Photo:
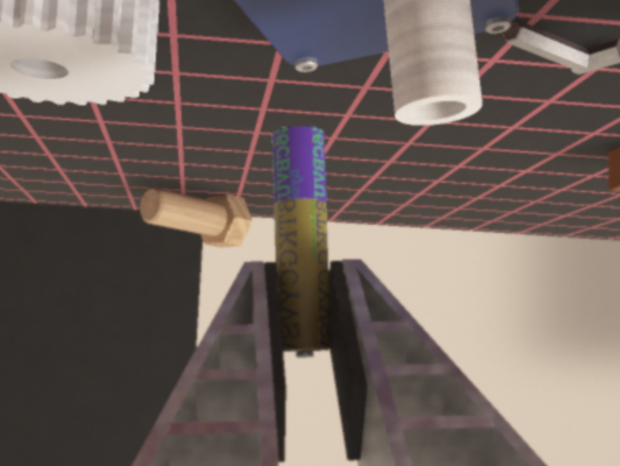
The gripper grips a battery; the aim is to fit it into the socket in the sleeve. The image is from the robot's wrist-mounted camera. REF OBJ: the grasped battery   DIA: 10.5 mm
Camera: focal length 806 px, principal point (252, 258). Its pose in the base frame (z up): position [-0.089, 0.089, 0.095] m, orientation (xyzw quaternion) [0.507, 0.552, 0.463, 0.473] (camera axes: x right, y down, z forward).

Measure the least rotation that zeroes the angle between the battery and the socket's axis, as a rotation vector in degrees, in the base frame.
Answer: [-2, -2, 0]

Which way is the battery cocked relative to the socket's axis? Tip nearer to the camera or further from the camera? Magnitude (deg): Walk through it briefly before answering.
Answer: If it were straight, the battery would be seen about 72° from end-on
It's seen about 73° from end-on
Its tail end leans 73 - 72 = 1° further from the camera, so its tip points nearer to the camera
=> 1° nearer

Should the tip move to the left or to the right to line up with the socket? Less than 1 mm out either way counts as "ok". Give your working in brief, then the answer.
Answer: Tip at (297, 132), socket at (438, 110)
Gap along the axis ≈ 1.8 mm
Pushed straight in, it lands at (297, 123)
Its miss has a component of 141.6 px to the left
Scale that way ≈ 5.04 px/mm
Offset = 141.6 / 5.04 = 28.1 mm
=> Right

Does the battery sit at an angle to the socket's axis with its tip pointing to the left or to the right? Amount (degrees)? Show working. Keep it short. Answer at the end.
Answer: Tip at (297, 132)
30 mm back along its center line: (302, 279)
If it were straight, that would be at (309, 278)
The difference has a component of 7.3 px to the left
At about 5.08 px/mm, that's 7.3 / 5.08 = 1.4 mm
Its tail end leans asin(1.4 / 30) = 3° that way, so its tip points to the right
=> 3° right

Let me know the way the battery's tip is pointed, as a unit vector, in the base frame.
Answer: [0.01, -0.07, -1.00]

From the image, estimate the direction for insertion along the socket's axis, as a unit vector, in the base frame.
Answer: [0.05, -0.12, -0.99]

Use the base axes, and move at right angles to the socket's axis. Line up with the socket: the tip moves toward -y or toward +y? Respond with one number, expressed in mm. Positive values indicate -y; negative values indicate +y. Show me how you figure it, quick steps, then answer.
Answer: Move to the right ≈ 28.1 mm, along [-0.20, 0.97, -0.12]
Move further from the camera ≈ 2.2 mm, along [0.98, 0.21, 0.02]
y: 28.1 × 0.97 + 2.2 × 0.21 = 27.7 mm
=> -27.7

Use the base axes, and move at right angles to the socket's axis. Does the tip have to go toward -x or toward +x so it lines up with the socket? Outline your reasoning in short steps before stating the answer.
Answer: Move to the right ≈ 28.1 mm, along [-0.20, 0.97, -0.12]
Move further from the camera ≈ 2.2 mm, along [0.98, 0.21, 0.02]
x: 28.1 × -0.2 + 2.2 × 0.98 = -3.5 mm
=> -x
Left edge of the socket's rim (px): (410, 114)
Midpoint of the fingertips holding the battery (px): (301, 296)
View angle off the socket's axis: 71°
